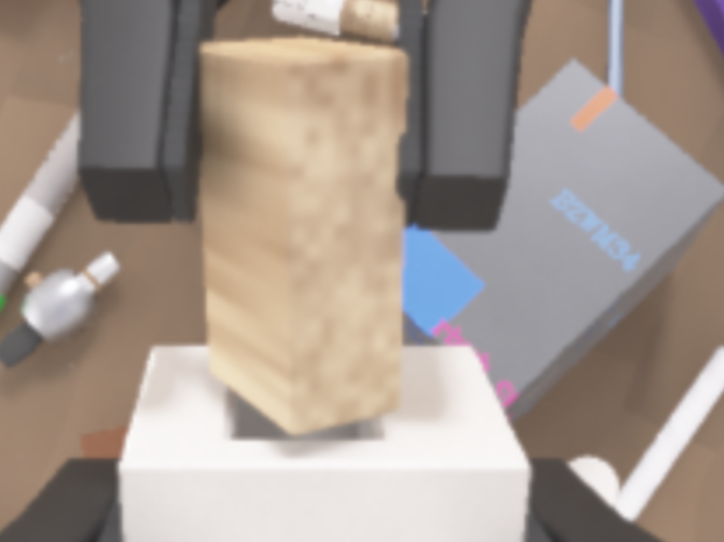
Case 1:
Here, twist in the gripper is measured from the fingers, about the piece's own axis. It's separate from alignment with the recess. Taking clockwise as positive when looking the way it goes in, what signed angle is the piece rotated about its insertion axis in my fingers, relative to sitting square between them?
-31.3°
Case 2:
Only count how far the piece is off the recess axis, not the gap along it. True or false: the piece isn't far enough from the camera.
True
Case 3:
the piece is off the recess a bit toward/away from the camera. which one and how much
toward, 6 mm
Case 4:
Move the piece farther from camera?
Yes
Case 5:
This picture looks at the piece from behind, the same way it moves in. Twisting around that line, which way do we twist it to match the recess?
Clockwise.
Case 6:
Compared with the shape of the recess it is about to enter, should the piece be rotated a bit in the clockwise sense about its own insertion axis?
Yes
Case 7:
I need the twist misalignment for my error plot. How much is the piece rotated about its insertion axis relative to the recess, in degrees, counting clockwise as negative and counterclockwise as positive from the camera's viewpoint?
26.7°
